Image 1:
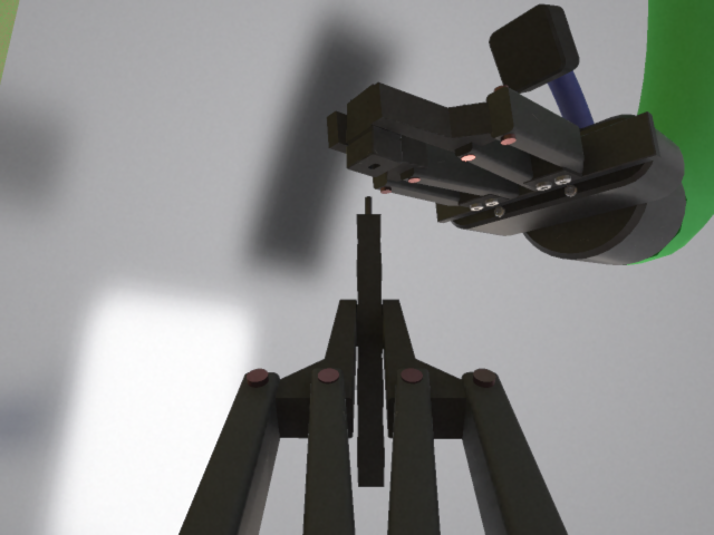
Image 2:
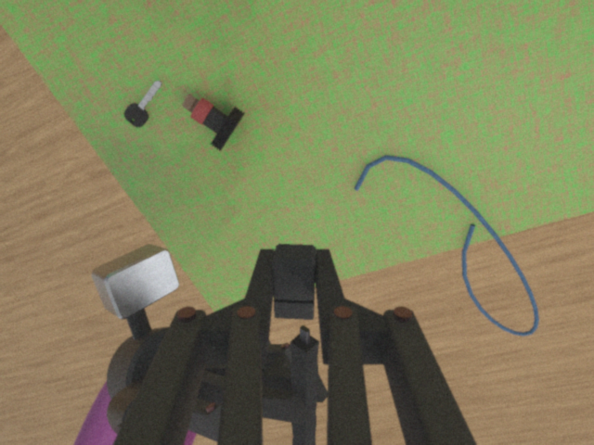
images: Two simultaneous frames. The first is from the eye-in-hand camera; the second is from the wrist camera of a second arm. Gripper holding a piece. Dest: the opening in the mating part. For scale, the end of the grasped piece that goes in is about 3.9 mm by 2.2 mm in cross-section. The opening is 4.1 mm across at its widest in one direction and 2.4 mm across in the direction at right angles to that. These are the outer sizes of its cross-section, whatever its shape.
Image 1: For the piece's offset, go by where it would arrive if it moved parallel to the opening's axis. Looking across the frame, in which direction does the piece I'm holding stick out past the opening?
To the left.
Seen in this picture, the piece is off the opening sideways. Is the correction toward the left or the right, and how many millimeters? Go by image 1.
Toward the right, 1.8 mm
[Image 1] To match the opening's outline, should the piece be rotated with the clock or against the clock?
with
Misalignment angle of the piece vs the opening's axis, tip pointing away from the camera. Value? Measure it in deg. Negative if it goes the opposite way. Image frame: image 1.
0
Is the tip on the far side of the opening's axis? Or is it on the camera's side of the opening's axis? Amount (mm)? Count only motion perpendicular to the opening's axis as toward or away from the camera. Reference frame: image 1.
far side, 3.1 mm
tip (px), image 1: [368, 198]
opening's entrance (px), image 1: [374, 166]
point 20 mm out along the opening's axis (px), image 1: [374, 228]
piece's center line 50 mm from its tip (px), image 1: [369, 364]
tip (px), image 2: [304, 328]
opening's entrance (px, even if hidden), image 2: [295, 307]
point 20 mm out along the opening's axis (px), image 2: [295, 348]
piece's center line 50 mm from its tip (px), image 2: [304, 414]
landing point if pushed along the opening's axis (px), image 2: [304, 309]
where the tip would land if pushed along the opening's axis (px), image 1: [368, 170]
